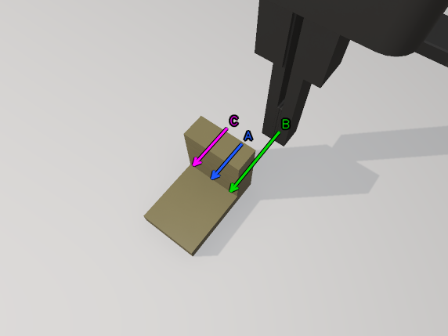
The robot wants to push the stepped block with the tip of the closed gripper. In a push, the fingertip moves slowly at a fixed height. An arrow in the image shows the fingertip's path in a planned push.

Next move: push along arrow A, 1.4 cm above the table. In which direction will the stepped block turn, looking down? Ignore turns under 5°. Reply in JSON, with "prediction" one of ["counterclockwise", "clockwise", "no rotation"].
{"prediction": "no rotation"}
